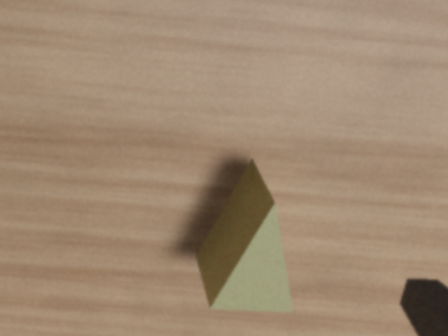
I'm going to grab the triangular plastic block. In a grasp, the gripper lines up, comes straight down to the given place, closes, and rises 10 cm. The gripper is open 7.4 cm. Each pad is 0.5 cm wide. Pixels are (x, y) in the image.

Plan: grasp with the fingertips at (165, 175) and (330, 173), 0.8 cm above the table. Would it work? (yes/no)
yes
